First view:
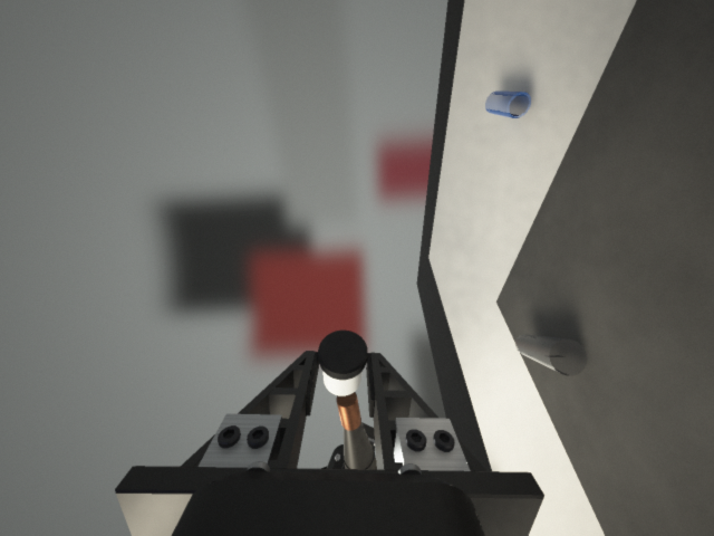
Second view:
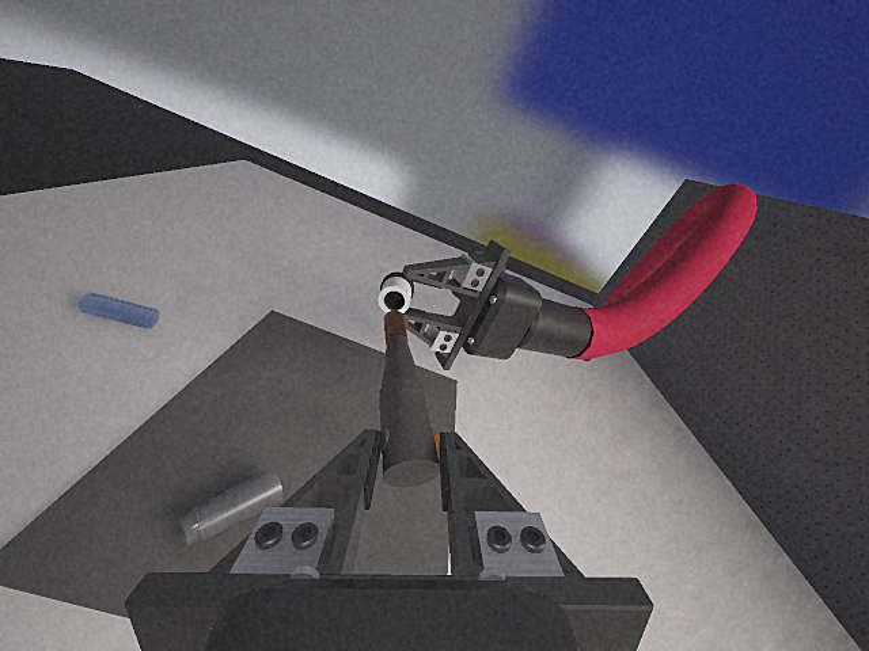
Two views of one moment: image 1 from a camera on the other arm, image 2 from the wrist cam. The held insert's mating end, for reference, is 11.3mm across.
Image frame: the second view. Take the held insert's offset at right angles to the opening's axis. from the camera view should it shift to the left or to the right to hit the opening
to the left

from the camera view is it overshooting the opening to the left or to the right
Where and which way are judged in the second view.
to the right

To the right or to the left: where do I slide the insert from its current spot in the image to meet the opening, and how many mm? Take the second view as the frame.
To the left, 2.2 mm

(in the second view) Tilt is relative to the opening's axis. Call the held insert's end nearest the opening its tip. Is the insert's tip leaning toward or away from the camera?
It's leaning toward the camera.

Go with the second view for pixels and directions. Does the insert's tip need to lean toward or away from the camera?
It needs to lean away from the camera.

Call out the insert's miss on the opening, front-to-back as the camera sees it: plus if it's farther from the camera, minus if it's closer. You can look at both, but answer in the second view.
+2.7 mm

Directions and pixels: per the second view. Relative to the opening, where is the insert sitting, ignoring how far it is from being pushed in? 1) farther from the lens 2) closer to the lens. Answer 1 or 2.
1

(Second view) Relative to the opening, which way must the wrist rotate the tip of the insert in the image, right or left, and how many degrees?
Right, 12 degrees

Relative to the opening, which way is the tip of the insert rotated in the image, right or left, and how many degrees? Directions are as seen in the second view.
Left, 12 degrees

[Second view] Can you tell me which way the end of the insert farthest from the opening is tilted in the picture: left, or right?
Right
